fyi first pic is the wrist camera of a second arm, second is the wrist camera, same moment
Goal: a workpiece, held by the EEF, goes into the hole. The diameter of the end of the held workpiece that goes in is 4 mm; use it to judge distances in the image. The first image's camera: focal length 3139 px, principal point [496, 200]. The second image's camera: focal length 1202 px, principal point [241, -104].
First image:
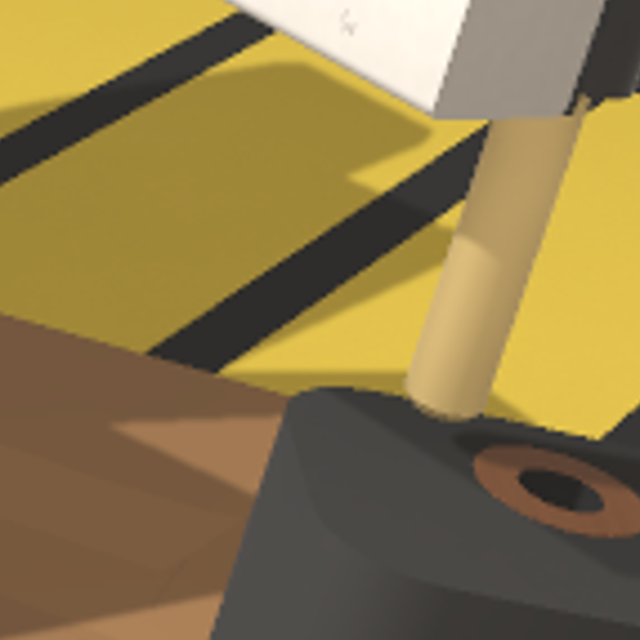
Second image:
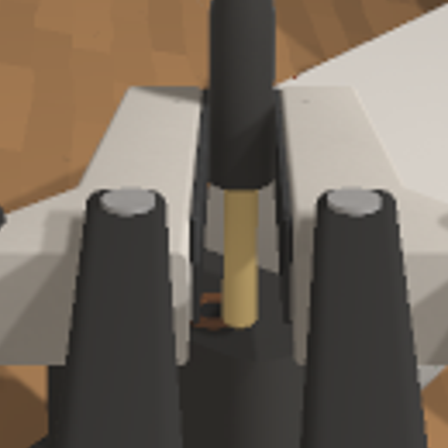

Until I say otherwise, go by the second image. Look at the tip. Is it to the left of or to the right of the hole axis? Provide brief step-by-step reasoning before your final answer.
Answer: Tip at [239, 322], hole at [214, 310]
Gap along the axis ≈ 1.6 mm
Pushed straight in, it lands at [239, 335]
Its miss has a component of 25.4 px right
Scale that way ≈ 8.26 px/mm
Offset = 25.4 / 8.26 = 3.1 mm
So: right
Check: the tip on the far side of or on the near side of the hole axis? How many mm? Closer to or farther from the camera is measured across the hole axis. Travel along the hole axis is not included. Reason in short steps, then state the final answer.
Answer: The second image: tip at [239, 322], hole at [214, 310]
The first image: tip at [440, 408], hole at [561, 491]
Let g be the gap along the axis, d the offset away from the second image's camera, and s the offset to the right in the second image
s ≈ 3.1 mm
In the second image it looks -1.4 mm out along the axis: 0.88 g + 0.47 d - 0.01 s = -1.4
In the first image it looks -6.8 mm across the axis (right is positive): 0.84 d - 0.53 s = -6.8
Solving: g = 1.7 mm, d = -6.1 mm
So: near side, 6.1 mm
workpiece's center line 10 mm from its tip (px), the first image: [503, 221]
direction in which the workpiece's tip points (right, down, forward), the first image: [-0.30, 0.90, 0.30]
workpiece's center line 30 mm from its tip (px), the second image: [241, 78]
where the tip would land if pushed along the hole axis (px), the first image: [429, 437]
